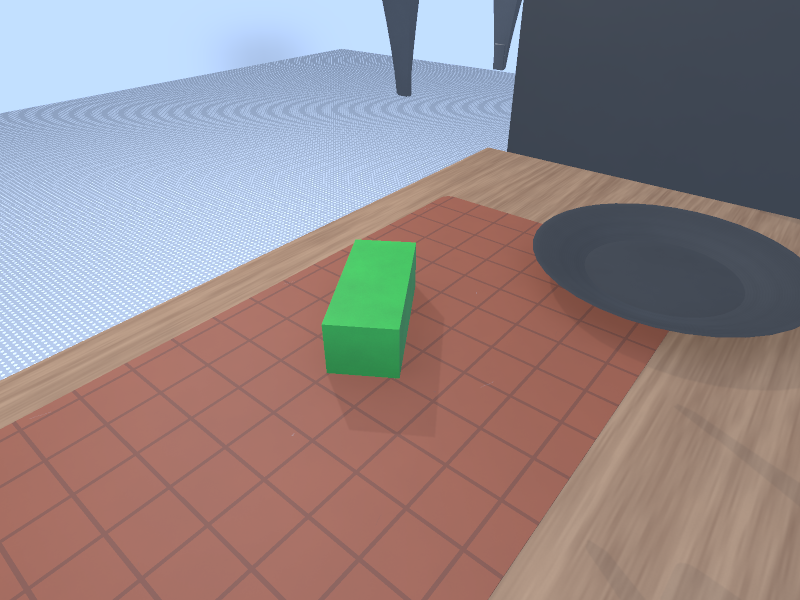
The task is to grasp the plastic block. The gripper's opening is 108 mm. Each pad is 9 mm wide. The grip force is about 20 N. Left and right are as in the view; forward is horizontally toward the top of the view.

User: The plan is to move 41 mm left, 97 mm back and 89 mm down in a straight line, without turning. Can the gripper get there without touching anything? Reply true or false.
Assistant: true
